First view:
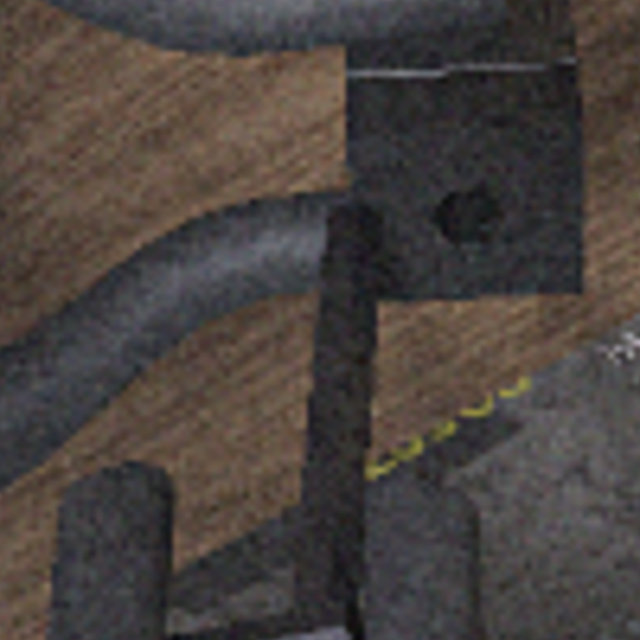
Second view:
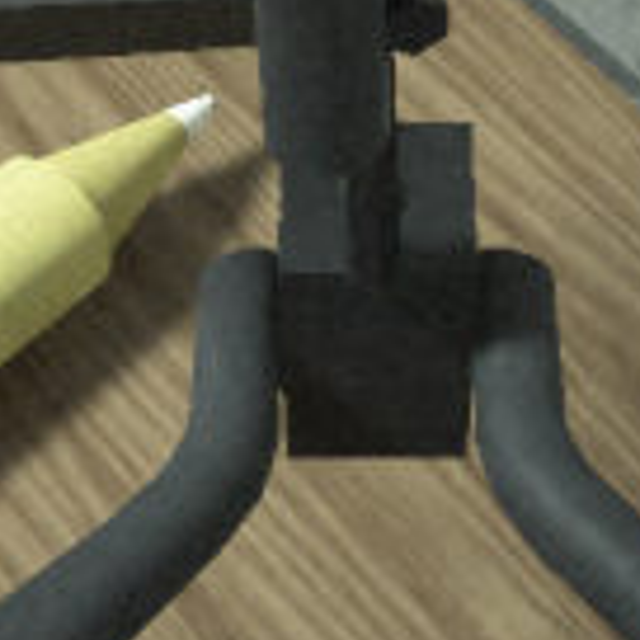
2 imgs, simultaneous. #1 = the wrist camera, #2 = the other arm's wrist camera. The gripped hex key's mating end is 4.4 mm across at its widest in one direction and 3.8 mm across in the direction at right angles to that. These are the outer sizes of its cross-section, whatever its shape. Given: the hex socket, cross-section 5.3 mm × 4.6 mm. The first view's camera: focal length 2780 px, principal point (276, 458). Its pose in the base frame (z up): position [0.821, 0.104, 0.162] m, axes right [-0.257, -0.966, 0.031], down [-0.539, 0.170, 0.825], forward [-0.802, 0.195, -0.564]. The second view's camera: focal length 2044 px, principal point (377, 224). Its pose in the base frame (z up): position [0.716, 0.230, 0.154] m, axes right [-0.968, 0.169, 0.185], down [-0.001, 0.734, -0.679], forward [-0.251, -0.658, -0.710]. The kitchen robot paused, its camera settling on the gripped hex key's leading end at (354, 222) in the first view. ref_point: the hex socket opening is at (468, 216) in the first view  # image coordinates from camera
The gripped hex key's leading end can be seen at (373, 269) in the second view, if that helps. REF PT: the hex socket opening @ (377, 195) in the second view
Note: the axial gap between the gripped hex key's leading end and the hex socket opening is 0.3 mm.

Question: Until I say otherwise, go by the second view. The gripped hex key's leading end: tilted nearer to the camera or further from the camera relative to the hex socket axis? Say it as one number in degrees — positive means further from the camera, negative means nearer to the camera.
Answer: 3

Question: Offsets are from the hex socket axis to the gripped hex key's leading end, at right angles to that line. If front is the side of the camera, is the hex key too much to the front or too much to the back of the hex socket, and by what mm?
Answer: Too much to the front, 7.7 mm.

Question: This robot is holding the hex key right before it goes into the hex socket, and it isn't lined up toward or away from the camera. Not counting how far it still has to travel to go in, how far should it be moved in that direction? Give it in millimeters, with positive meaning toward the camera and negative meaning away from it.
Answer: -7.7 mm

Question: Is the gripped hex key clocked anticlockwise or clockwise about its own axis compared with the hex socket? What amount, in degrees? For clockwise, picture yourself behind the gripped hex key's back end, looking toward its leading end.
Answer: anticlockwise, 16°

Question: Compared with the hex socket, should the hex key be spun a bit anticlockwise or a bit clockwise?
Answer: clockwise

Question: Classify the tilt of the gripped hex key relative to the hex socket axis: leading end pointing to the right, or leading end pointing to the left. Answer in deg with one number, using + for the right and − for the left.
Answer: 2
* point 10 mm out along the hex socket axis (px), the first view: (473, 317)
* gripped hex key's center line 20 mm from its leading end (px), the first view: (338, 425)
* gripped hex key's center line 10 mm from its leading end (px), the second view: (368, 182)
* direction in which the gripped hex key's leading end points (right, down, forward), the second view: [0.03, 0.63, 0.78]
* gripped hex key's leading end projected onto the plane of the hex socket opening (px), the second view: (373, 272)
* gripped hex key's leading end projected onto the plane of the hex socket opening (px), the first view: (354, 220)

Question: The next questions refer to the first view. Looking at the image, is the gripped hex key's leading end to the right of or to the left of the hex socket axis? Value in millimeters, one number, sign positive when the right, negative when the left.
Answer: -7.7
